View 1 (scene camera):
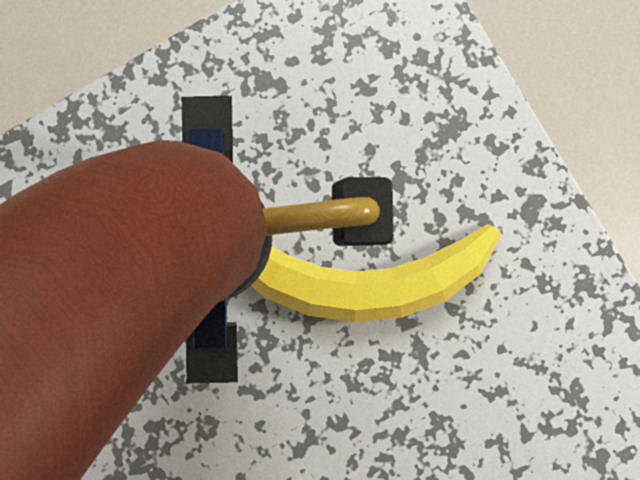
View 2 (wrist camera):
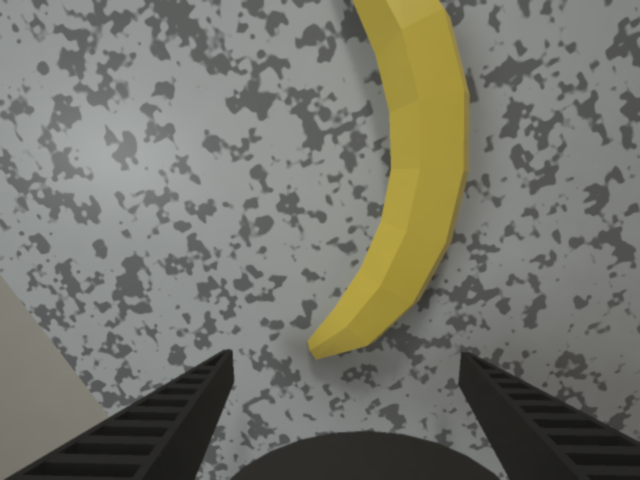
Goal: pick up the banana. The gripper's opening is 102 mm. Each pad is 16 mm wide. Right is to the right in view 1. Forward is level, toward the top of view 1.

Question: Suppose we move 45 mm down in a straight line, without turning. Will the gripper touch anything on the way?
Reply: Yes
